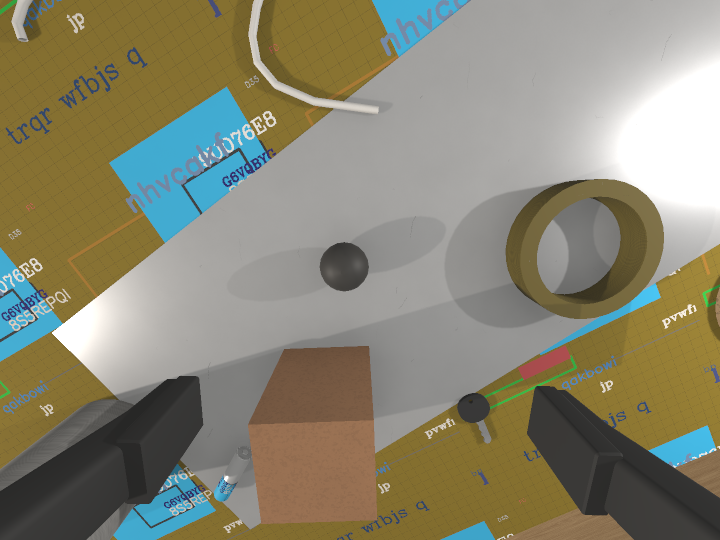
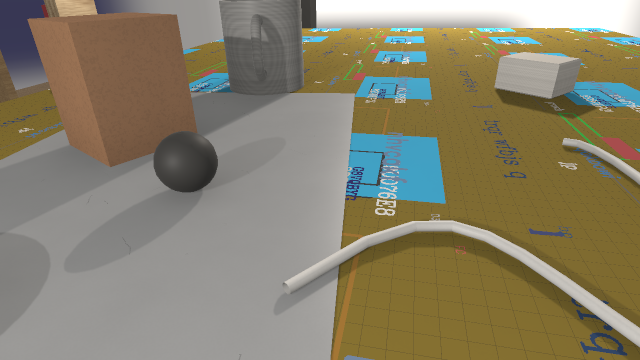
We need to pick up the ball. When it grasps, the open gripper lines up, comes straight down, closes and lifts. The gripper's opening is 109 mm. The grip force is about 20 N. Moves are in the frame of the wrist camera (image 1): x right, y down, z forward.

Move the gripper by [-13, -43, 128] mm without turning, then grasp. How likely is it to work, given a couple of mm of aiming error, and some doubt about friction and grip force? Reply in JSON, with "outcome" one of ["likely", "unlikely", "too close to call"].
{"outcome": "likely"}

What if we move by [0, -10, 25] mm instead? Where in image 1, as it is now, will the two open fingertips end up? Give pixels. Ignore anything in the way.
[231, 351] and [498, 359]

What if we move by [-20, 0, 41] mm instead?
[200, 365] and [440, 372]
